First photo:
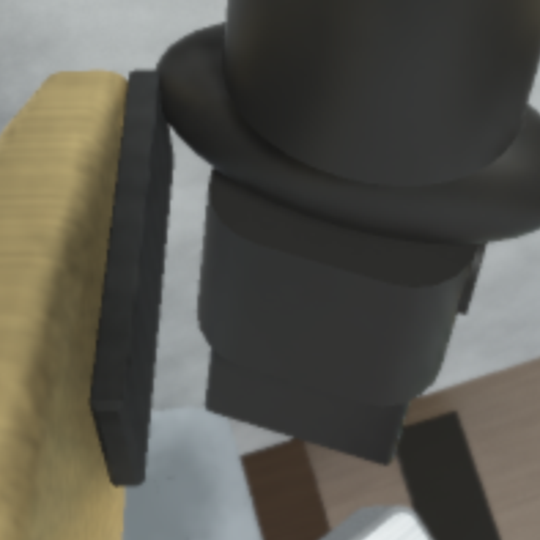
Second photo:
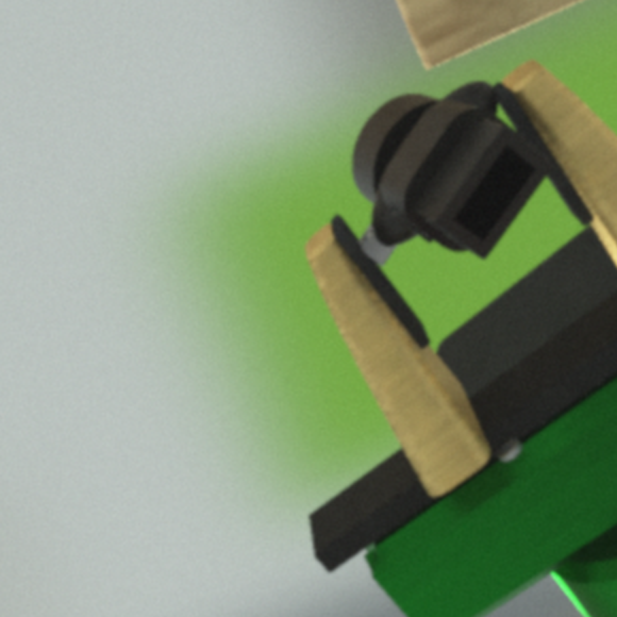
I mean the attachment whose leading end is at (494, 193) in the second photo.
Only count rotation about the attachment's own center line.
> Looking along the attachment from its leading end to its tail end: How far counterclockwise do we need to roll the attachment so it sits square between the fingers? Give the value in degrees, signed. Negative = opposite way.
-15.6
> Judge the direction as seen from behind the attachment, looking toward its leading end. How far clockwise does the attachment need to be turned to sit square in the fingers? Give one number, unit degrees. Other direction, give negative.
-15.6
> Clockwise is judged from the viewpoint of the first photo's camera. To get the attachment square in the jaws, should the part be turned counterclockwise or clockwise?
counterclockwise
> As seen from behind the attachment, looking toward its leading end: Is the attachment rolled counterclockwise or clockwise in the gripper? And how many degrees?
15.6° clockwise
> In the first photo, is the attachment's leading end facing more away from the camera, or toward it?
away
